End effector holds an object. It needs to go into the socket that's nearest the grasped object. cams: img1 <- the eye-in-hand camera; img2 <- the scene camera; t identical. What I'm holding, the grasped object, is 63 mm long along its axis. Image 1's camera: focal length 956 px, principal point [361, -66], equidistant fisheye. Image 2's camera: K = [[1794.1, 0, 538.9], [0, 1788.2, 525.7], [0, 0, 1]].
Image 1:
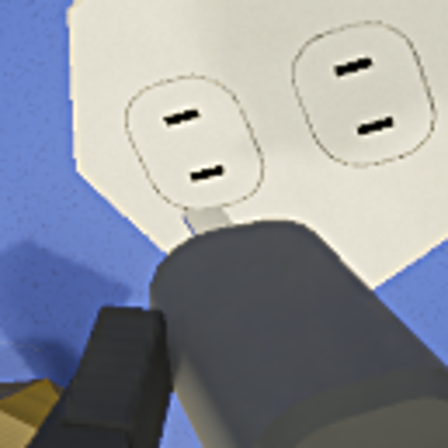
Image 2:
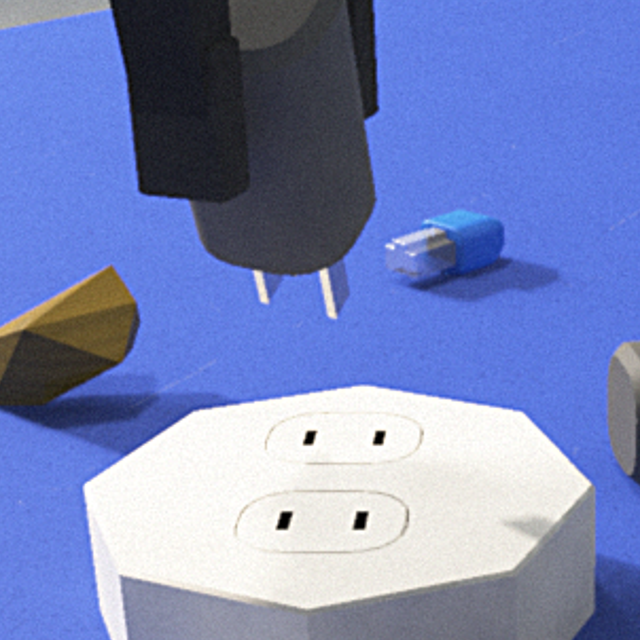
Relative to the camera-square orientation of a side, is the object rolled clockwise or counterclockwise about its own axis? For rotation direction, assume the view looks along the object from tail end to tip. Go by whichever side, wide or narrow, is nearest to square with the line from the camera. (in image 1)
clockwise

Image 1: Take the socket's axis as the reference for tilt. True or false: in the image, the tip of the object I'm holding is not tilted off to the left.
False

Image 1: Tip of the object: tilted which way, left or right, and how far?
22° to the left

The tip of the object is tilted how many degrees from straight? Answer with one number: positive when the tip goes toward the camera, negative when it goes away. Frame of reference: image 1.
-14°

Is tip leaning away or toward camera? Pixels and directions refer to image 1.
away

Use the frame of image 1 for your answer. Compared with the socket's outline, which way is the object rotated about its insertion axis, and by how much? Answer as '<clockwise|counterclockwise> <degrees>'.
clockwise 19

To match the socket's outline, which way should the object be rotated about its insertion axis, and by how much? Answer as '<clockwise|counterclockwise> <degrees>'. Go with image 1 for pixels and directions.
counterclockwise 19

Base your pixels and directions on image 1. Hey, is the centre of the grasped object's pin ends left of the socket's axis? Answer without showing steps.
no
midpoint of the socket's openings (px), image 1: [194, 145]
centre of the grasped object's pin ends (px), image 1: [204, 245]
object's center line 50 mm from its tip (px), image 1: [326, 422]
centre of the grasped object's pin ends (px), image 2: [306, 299]
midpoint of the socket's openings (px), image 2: [344, 437]
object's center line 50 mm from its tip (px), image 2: [257, 67]
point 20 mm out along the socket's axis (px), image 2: [338, 335]
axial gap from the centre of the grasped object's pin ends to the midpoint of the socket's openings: 28.5 mm
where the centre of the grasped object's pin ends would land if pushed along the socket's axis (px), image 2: [315, 447]
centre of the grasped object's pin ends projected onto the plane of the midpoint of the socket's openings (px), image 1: [225, 160]

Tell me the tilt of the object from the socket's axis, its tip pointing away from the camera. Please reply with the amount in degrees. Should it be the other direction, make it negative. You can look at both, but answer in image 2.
25

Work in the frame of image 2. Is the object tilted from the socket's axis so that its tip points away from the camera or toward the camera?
away
